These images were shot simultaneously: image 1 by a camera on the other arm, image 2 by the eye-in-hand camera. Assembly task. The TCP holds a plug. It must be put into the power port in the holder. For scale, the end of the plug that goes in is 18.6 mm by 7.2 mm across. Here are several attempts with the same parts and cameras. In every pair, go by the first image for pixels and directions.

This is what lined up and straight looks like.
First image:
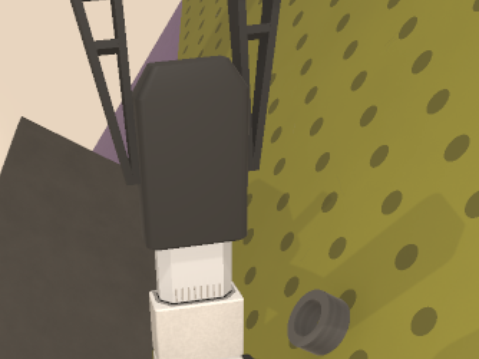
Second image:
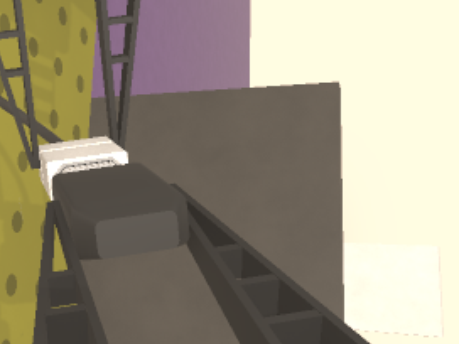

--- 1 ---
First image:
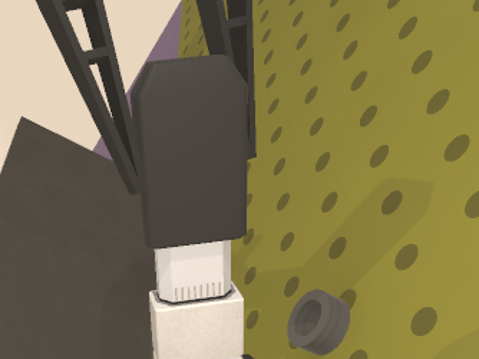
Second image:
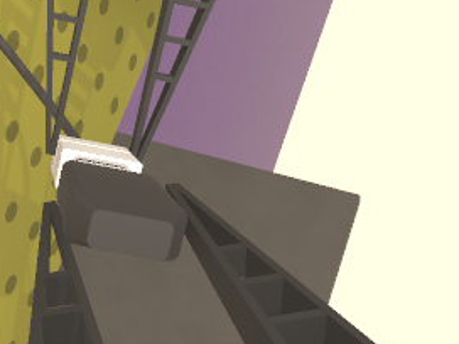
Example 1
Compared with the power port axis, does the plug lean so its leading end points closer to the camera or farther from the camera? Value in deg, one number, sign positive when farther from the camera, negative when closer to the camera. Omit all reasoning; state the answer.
-1

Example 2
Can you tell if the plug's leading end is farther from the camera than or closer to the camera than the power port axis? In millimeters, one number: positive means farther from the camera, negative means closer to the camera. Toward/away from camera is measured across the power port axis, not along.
0.0

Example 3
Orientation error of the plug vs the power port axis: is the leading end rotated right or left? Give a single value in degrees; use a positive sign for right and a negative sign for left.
0
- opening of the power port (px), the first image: [195, 294]
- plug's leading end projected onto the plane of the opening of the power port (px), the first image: [195, 294]
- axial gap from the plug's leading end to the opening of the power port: 0.4 mm

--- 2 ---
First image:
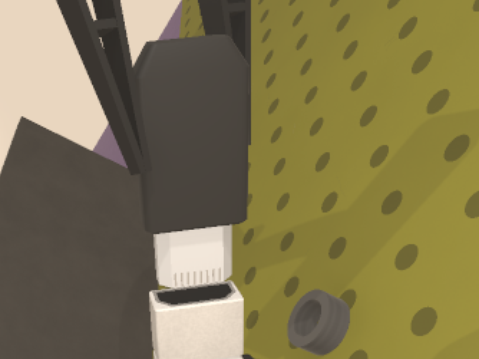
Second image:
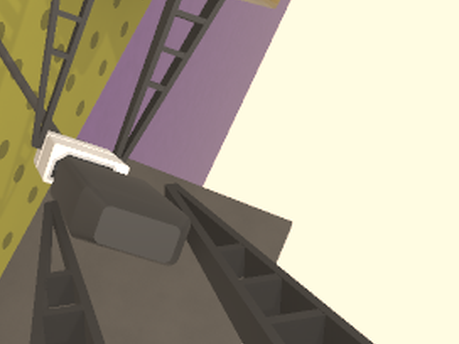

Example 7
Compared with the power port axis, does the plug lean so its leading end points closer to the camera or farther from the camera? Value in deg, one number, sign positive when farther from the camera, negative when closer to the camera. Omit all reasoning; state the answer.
0

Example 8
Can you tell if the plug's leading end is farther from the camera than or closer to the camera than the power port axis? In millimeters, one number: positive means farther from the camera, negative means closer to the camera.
-0.1

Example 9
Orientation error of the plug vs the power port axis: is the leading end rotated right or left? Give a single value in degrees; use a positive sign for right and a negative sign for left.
0
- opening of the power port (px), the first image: [195, 294]
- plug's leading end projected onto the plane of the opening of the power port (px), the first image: [195, 294]
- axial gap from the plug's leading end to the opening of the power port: 4.4 mm
